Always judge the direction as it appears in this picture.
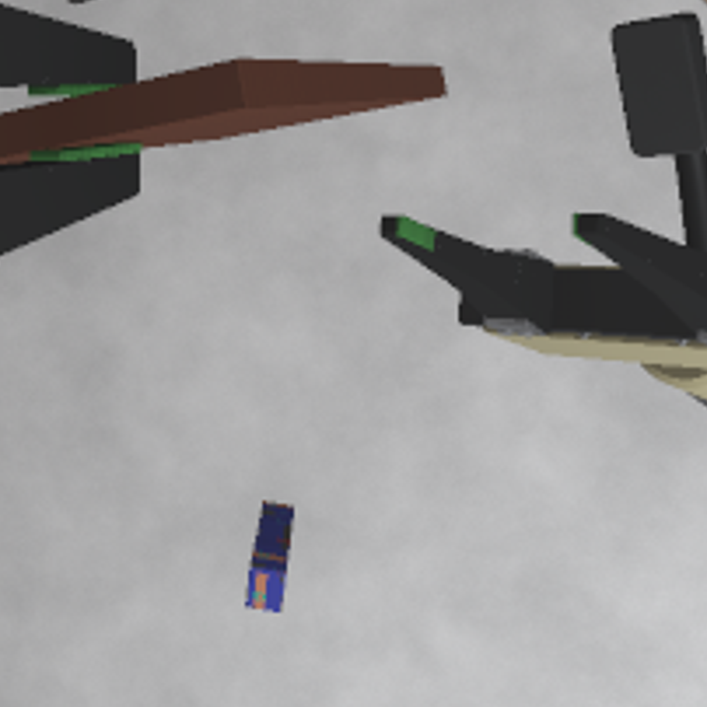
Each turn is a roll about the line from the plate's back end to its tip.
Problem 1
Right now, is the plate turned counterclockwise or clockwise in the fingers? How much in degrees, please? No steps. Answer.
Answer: Counterclockwise, 9°
